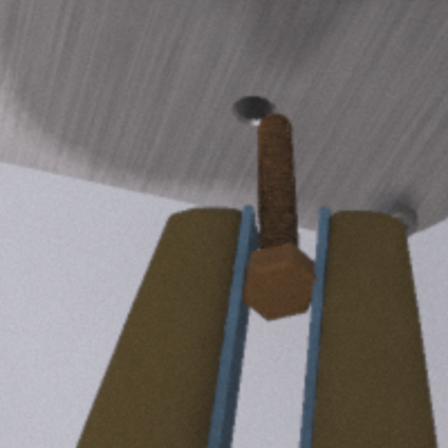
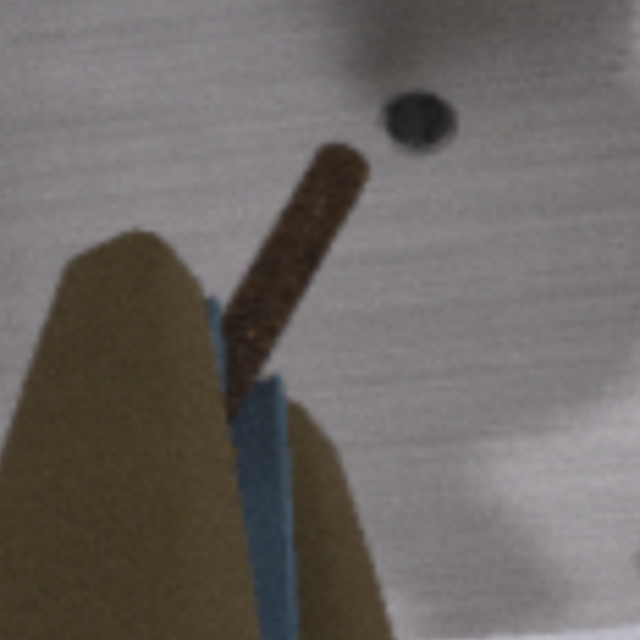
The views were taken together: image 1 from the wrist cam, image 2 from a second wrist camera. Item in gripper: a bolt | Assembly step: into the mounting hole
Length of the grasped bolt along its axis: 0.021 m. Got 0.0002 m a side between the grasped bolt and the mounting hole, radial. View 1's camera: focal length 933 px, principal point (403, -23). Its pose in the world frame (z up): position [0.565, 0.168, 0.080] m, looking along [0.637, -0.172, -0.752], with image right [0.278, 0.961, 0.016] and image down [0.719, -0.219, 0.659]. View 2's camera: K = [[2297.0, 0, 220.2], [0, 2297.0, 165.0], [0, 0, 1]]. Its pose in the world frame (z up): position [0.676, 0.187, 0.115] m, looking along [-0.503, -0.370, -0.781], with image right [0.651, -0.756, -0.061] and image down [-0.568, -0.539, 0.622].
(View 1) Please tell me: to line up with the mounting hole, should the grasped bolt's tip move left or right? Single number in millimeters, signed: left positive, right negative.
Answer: 2.0
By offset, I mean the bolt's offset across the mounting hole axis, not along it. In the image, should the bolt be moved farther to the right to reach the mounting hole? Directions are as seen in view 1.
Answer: No
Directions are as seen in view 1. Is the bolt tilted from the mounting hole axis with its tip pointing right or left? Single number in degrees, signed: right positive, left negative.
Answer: -4.0
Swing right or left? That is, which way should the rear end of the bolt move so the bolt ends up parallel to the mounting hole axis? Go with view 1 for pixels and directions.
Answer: Left
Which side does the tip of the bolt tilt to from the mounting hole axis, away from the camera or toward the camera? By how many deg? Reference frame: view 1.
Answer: Away, 19.9°
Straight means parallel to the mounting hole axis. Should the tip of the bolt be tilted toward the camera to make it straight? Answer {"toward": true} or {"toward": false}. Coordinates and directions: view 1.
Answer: {"toward": true}
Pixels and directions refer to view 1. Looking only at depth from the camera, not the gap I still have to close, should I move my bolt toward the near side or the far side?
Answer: Toward the far side.
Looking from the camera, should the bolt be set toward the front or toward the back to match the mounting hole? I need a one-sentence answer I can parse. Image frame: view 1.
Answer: It should be set toward the back.
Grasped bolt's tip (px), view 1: (274, 126)
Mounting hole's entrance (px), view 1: (254, 110)
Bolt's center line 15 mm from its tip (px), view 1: (278, 234)
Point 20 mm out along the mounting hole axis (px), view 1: (227, 310)
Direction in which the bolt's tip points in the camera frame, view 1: [-0.14, -0.38, 0.92]
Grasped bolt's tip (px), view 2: (344, 163)
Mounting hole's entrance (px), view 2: (417, 124)
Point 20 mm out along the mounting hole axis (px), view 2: (420, 403)
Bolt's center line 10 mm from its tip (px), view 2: (265, 299)
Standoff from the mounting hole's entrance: 4.2 mm
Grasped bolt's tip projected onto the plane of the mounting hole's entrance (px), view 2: (345, 112)
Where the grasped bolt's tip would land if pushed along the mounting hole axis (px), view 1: (278, 91)
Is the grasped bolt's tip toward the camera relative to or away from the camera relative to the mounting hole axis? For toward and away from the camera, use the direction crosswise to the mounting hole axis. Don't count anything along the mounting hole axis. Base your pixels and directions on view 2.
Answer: Toward
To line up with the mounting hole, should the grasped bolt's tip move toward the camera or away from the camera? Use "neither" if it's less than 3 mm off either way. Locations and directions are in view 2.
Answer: neither
